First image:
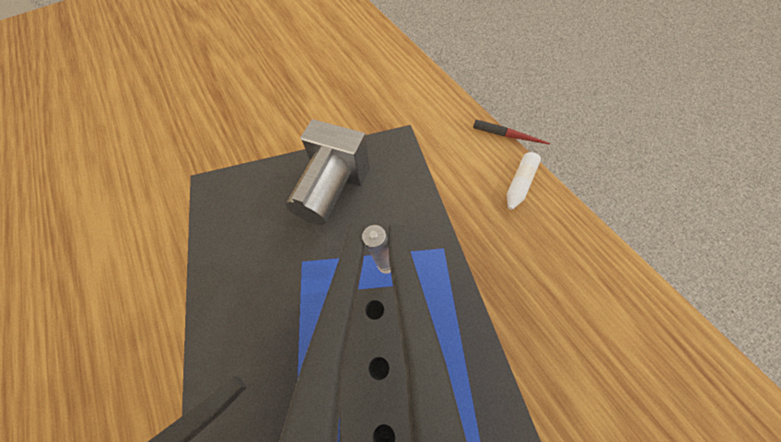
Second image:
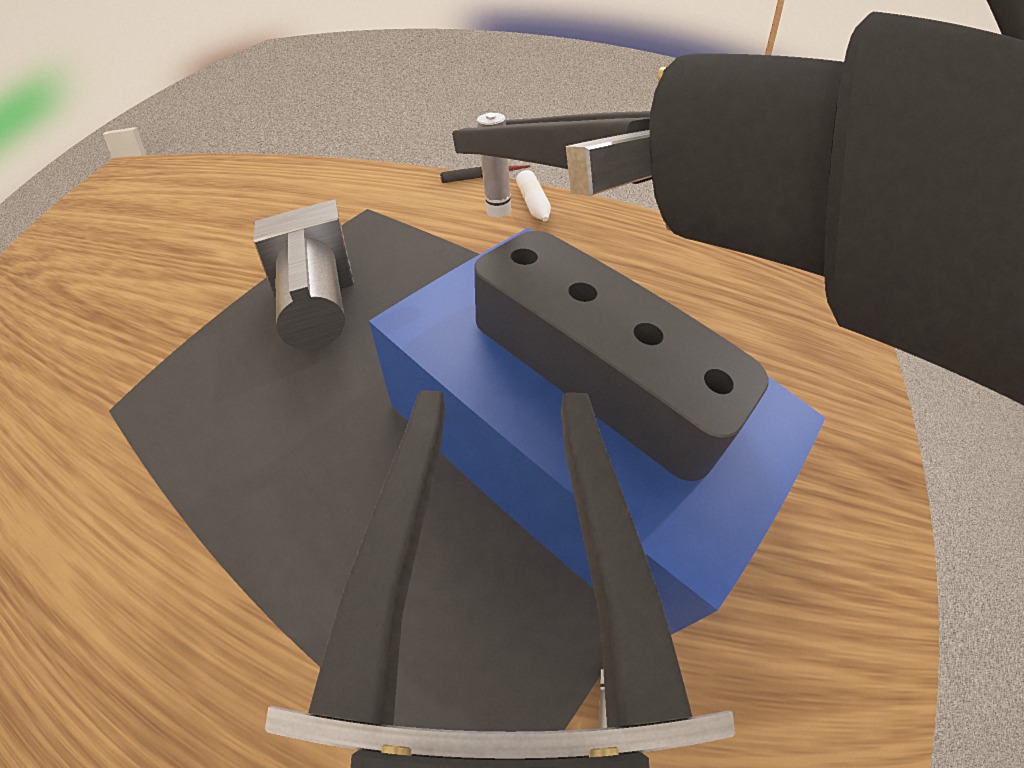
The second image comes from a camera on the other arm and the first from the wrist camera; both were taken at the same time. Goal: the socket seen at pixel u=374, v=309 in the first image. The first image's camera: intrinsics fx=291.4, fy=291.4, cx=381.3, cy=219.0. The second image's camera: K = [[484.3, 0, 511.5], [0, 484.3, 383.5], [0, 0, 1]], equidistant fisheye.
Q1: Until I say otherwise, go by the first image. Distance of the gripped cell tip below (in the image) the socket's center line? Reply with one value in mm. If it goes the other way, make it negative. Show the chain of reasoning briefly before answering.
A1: Leading end at (386, 264), socket at (374, 309)
Gap along the axis ≈ 7.1 mm
Pushed straight in, it lands at (387, 268)
Its miss has a component of 41.4 px up in the image
Scale that way ≈ 1.72 px/mm
Offset = 41.4 / 1.72 = 24.1 mm
Final answer: -24.1

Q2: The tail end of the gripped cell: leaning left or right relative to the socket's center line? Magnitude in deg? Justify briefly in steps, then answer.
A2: Leading end at (386, 264)
30 mm back along its center line: (378, 246)
If it were straight, that would be at (385, 246)
The difference has a component of 6.6 px left
At about 2.05 px/mm, that's 6.6 / 2.05 = 3.2 mm
Its tail end leans asin(3.2 / 30) = 6° that way, so its leading end points right
Final answer: Left, 6°
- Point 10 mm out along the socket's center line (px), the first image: (373, 306)
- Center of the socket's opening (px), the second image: (524, 256)
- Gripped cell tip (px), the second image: (499, 211)
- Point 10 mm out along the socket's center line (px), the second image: (525, 235)
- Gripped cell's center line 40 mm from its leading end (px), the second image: (491, 127)
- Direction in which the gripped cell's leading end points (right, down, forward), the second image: [0.05, 0.56, 0.83]
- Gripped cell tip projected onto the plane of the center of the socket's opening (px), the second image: (498, 224)

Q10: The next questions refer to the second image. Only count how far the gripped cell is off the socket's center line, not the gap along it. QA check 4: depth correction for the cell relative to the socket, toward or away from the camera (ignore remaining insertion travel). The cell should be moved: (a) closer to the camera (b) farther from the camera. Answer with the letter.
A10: a

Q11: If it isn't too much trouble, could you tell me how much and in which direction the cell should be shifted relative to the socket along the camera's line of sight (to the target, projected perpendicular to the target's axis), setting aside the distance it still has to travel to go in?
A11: 22.6 mm toward the camera
